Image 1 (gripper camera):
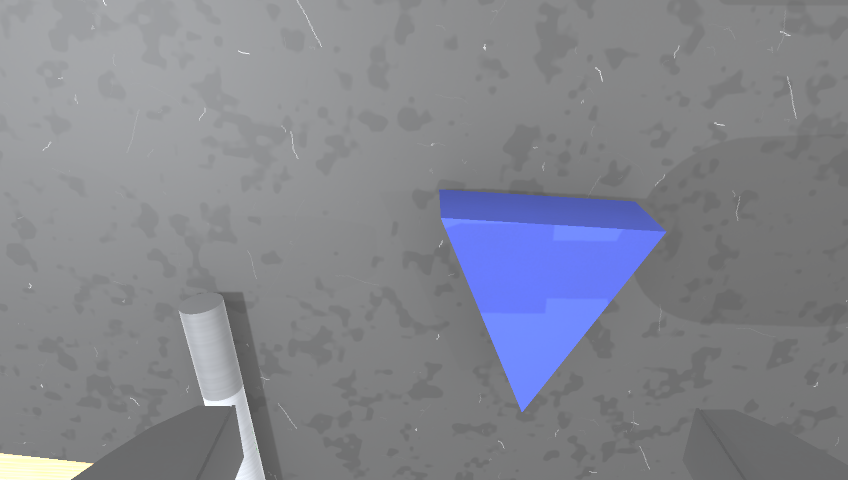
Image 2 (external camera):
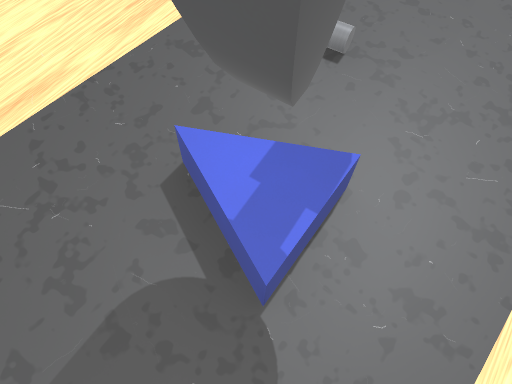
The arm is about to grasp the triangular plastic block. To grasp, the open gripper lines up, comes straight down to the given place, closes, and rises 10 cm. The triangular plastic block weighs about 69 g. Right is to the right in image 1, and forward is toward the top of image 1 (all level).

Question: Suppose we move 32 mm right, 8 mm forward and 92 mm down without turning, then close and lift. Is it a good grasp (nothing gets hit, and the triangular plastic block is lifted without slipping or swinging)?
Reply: Yes.

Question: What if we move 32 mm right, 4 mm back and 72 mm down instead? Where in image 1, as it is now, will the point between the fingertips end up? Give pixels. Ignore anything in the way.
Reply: [546, 283]
